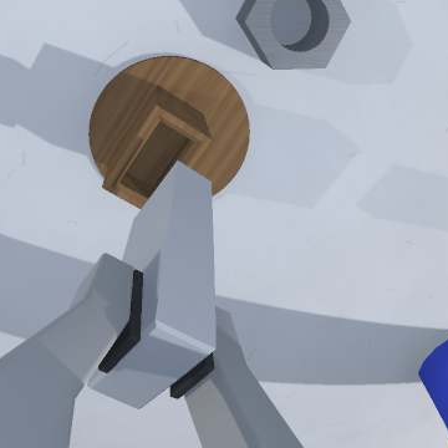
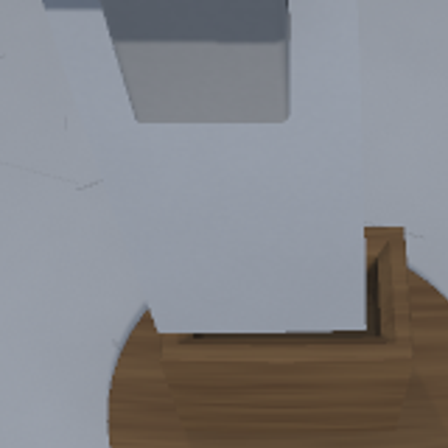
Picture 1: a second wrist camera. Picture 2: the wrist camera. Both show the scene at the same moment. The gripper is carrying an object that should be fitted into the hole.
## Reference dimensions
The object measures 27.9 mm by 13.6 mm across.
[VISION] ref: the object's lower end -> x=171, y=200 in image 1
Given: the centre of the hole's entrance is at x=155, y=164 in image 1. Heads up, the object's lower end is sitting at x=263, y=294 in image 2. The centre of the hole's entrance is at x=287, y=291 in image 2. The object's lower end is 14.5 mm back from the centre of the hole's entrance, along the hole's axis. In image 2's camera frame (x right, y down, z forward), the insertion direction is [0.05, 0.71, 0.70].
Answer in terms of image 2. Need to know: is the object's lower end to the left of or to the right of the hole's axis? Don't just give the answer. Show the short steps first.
Tip at x=263, y=294, hole at x=287, y=291
Gap along the axis ≈ 14.5 mm
Pushed straight in, it lands at x=267, y=338
Its miss has a component of 22.5 px to the left
Scale that way ≈ 6.47 px/mm
Offset = 22.5 / 6.47 = 3.5 mm
Answer: Left

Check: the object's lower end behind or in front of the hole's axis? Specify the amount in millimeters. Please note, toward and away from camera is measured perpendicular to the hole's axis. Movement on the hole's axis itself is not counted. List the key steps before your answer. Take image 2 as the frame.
Image 2: tip at x=263, y=294, hole at x=287, y=291
Image 1: tip at x=171, y=200, hole at x=155, y=164
Let g be the gap along the axis, d the offset away from image 2's camera, and s the offset to the right in image 2
s ≈ -3.5 mm
In image 2 it looks -0.3 mm out along the axis: 0.48 g + 0.88 d + 0.02 s = -0.3
In image 1 it looks 12.1 mm out along the axis: 0.4 g - 0.43 d - 0.81 s = 12.1
Solving: g = 14.4 mm, d = -8.1 mm
Answer: In front, 8.1 mm

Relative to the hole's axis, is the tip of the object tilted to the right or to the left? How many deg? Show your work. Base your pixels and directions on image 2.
Tip at x=263, y=294
30 mm back along its center line: x=237, y=151
If it were straight, that would be at x=252, y=167
The difference has a component of 14.0 px to the left
At about 8.88 px/mm, that's 14.0 / 8.88 = 1.6 mm
Its back end leans asin(1.6 / 30) = 3° that way, so its tip points to the right
Answer: Right, 3°

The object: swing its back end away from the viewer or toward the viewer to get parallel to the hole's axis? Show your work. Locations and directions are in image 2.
Tip at x=263, y=294
30 mm back along its center line: x=237, y=151
If it were straight, that would be at x=252, y=167
The difference has a component of 17.5 px away from the viewer
At about 7.07 px/mm, that's 17.5 / 7.07 = 2.5 mm
Its back end leans asin(2.5 / 30) = 5° that way, so its tip points toward the viewer
Answer: Toward

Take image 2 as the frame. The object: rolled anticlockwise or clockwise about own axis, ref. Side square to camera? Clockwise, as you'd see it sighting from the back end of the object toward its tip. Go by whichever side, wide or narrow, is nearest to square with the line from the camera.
Clockwise
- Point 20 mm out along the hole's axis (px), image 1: x=155, y=189
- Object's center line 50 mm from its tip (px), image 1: x=157, y=298
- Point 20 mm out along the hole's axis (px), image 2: x=284, y=223
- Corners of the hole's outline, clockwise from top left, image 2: x=197, y=250, x=377, y=249, x=382, y=332, x=190, y=332
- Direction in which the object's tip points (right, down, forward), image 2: [0.11, 0.76, 0.64]
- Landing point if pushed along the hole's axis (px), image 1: x=170, y=181

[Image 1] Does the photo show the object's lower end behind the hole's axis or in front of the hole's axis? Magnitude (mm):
Behind, 7.1 mm

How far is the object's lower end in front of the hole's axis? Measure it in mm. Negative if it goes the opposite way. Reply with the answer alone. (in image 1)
-7.1

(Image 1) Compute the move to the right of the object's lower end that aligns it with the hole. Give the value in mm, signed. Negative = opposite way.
-5.2
